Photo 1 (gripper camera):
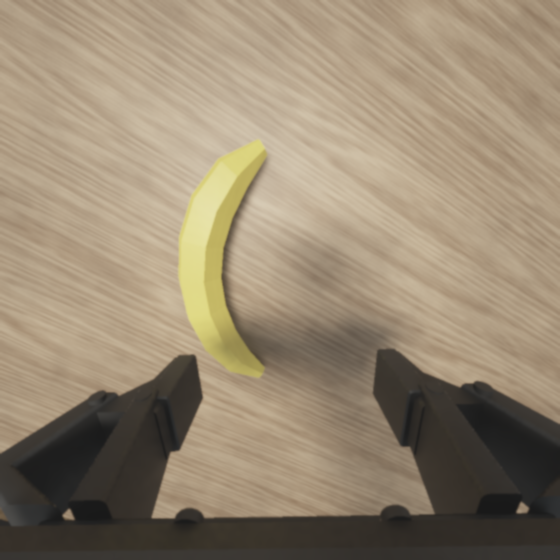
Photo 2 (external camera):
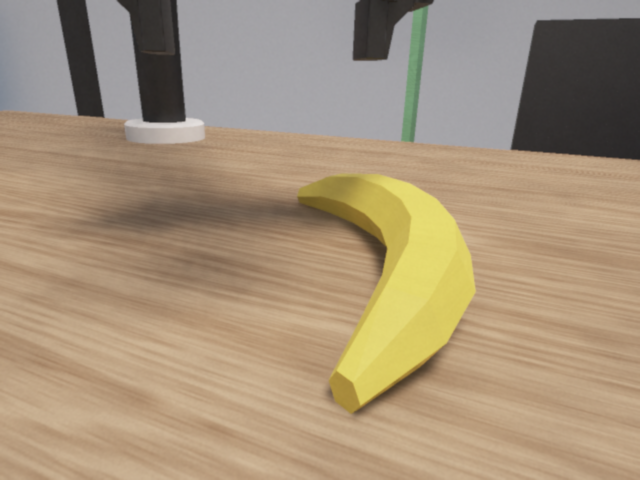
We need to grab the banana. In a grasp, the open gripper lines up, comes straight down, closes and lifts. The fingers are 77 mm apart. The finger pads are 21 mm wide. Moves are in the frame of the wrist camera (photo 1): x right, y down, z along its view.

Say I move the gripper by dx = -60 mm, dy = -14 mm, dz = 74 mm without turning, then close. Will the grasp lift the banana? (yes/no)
yes
